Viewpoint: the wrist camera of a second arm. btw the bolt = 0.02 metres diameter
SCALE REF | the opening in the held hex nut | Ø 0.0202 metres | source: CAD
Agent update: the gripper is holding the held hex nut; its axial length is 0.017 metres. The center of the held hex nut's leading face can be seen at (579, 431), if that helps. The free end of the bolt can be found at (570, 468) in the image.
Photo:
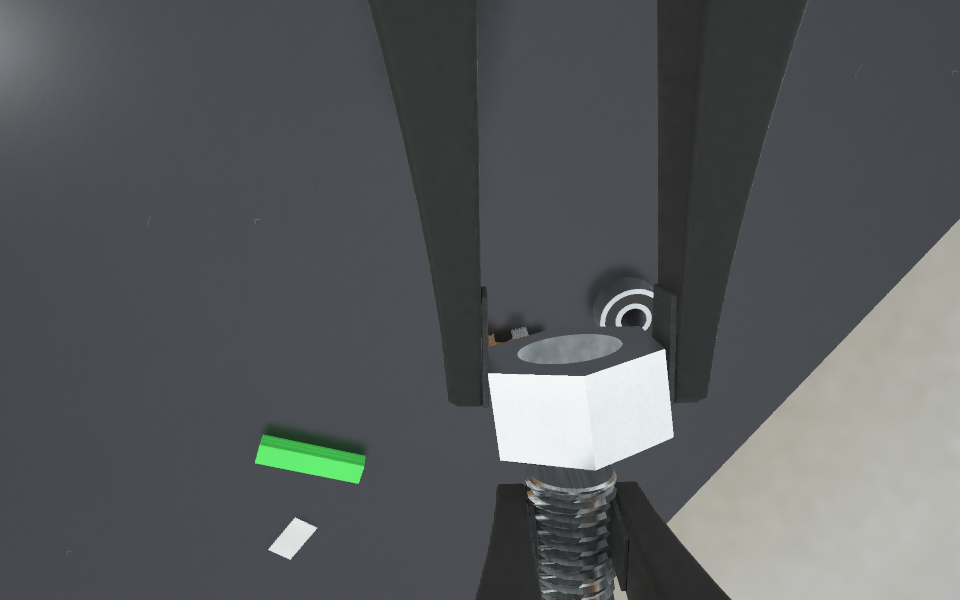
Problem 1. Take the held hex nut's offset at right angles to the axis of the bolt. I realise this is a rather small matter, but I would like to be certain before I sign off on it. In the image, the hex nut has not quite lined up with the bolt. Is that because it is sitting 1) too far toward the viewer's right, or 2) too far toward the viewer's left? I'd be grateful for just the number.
1
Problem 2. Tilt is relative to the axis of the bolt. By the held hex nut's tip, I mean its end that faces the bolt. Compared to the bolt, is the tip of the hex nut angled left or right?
Right.
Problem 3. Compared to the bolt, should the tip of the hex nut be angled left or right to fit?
Left.
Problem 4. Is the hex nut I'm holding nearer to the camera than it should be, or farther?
It's nearer than it should be.
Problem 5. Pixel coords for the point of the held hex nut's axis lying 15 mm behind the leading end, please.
(570, 358)
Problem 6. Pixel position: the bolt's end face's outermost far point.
(570, 451)
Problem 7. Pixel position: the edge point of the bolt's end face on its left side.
(528, 466)
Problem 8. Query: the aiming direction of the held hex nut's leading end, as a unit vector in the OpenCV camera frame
[0.14, 0.98, 0.16]
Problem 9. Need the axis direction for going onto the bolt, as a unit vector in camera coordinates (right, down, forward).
[0.01, 0.99, 0.17]
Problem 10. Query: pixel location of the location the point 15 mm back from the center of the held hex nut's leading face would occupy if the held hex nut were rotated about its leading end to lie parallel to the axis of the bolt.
(580, 357)
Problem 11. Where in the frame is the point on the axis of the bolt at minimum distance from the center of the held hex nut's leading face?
(571, 412)
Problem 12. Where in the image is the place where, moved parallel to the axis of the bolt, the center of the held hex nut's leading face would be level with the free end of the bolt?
(578, 491)
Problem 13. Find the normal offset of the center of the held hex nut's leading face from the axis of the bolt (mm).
10.1 mm
